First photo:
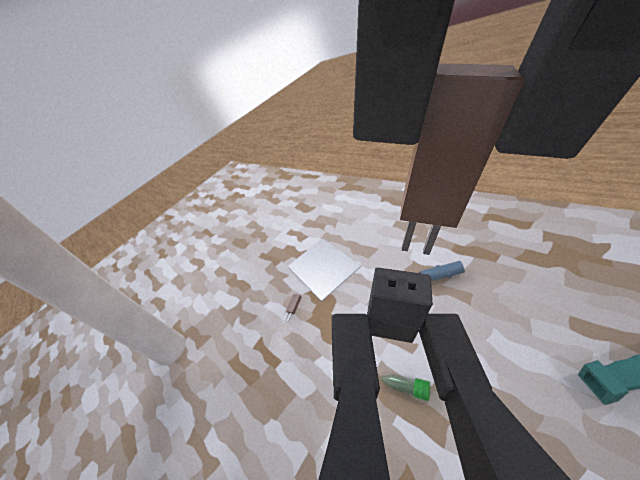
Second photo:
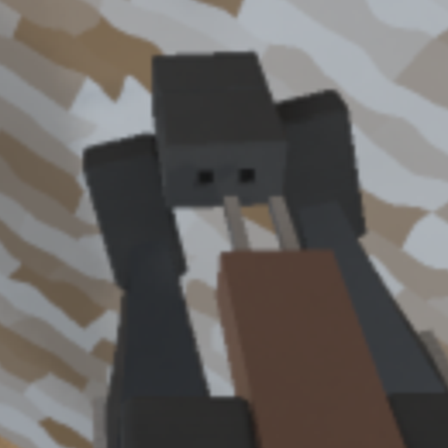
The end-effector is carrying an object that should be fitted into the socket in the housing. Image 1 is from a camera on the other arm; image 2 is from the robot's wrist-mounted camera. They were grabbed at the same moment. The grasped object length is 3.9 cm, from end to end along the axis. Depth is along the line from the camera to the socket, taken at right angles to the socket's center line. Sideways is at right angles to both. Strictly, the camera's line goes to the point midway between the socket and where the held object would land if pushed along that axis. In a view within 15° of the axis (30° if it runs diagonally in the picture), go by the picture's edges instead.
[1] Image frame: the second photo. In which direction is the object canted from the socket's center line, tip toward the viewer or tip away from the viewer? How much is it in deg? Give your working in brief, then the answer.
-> If it were straight, the object would be seen about 39° from end-on
It's seen about 39° from end-on
Its rear end leans 39 - 39 = 0°
So: 0 degrees
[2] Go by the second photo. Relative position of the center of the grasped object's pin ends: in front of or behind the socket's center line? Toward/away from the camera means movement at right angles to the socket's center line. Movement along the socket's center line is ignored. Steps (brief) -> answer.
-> The second photo: tip at (252, 202), socket at (226, 177)
The first photo: tip at (415, 250), socket at (402, 284)
Let g be the gap along the axis, d the offset away from the second photo's camera, and s the offset to the right in the second photo
s ≈ 2.2 mm
In the second photo it looks 3.3 mm out along the axis: 0.61 g + 0.8 d - 0.01 s = 3.3
In the first photo it looks 8.9 mm out along the axis: 0.59 g - 0.71 d + 0.38 s = 8.9
Solving: g = 9.7 mm, d = -3.3 mm
So: in front
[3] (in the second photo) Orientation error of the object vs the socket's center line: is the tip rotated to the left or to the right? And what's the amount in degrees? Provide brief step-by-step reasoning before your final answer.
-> Tip at (252, 202)
30 mm back along its center line: (312, 417)
If it were straight, that would be at (312, 417)
The difference has a component of 0.0 px to the left
At about 11.93 px/mm, that's 0.0 / 11.93 = 0.0 mm
Its rear end leans asin(0.0 / 30) = 0° that way
So: 0 degrees
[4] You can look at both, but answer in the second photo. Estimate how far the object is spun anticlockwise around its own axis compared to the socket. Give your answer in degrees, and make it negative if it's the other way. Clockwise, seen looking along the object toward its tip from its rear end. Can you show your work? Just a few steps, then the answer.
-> Across its tip, its midline runs from (223, 202) to (282, 202)
Matched to the socket, that would run from (223, 203) to (282, 201)
So it's rolled about 2° clockwise
So: -2
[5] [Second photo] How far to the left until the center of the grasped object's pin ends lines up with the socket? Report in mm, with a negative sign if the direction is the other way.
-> 2.2
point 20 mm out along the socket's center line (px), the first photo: (420, 230)
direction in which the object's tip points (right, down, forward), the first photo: [0.04, 0.68, 0.73]
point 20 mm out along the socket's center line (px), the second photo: (254, 289)
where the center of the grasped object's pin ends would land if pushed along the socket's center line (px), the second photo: (239, 152)
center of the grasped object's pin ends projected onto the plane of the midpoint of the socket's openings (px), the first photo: (407, 274)
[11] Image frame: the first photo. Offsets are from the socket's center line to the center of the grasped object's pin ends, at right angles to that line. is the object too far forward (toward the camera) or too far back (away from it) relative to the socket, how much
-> too far back, 3.9 mm
